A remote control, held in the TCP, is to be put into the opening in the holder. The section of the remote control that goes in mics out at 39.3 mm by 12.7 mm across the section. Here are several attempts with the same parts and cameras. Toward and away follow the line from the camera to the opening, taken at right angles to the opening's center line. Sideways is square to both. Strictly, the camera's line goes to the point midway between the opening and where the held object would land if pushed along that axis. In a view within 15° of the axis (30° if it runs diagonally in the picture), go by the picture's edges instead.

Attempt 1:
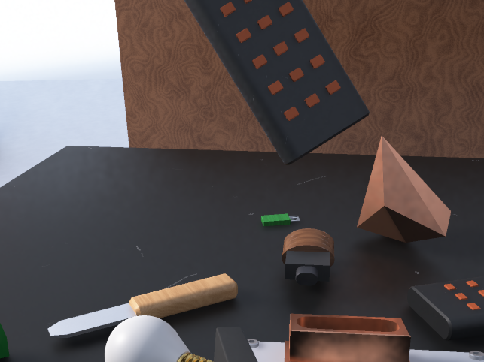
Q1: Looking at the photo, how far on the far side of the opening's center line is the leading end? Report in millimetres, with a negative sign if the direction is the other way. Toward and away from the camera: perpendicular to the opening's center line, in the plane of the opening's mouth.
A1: 4.1

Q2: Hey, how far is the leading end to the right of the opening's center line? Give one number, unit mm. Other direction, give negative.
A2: -11.2

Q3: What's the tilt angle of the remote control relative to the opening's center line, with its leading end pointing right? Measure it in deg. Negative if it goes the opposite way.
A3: 32
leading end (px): (327, 140)
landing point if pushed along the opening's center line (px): (320, 318)

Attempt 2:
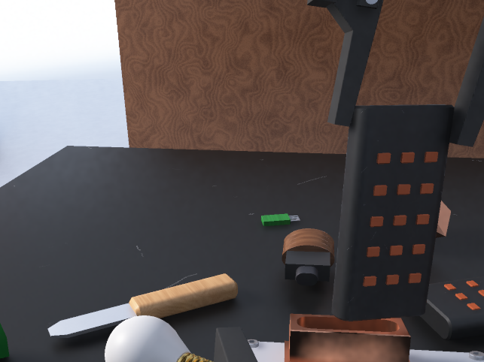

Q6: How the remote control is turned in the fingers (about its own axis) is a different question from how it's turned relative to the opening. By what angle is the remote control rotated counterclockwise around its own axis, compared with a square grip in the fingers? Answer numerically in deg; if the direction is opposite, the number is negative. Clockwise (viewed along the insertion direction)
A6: 18

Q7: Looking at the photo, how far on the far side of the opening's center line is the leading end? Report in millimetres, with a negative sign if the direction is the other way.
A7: -3.8

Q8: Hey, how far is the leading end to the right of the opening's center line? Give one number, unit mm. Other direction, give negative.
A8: 11.9

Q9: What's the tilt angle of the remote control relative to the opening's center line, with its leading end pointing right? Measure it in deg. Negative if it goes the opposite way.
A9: -2
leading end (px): (377, 314)
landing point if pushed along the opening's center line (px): (376, 329)

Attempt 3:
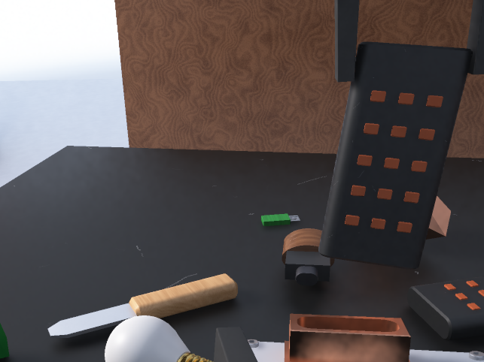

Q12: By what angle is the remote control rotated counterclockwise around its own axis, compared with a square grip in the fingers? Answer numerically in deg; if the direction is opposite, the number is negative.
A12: 0

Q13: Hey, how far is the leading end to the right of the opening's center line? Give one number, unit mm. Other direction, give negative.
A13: 6.4

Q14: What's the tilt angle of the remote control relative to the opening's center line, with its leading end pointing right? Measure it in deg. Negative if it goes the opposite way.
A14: -8
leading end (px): (367, 260)
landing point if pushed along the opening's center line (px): (362, 324)

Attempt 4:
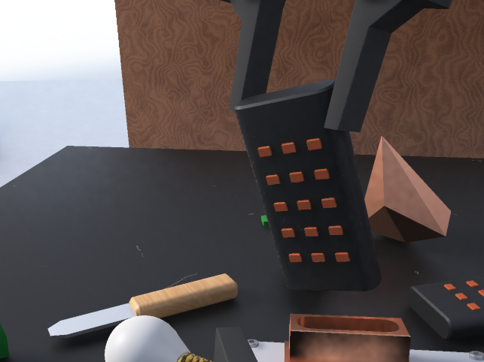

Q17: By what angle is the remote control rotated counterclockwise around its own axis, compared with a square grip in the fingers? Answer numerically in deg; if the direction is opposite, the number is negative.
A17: 19

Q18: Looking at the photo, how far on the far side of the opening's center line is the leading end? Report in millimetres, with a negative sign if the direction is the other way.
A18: -2.6

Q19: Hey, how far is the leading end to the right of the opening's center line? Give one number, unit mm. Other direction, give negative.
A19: -6.4

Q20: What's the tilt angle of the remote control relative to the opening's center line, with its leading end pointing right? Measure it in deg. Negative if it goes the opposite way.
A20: 14
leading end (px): (332, 283)
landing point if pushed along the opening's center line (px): (330, 324)

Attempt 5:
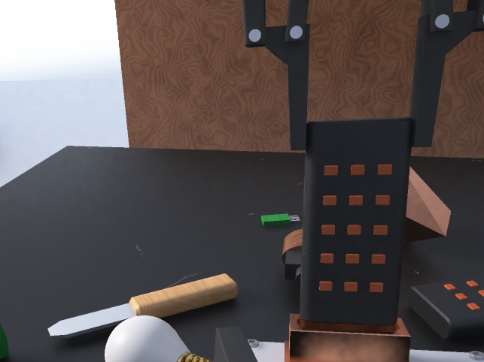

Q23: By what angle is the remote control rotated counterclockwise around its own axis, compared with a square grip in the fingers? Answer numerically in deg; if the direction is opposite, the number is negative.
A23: 0

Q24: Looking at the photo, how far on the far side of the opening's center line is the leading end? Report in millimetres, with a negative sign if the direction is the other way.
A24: 0.0

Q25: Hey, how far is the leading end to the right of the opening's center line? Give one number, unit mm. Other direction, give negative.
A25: 0.0

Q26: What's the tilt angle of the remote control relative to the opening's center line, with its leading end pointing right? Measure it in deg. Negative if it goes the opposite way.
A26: 0
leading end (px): (347, 319)
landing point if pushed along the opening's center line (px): (346, 323)
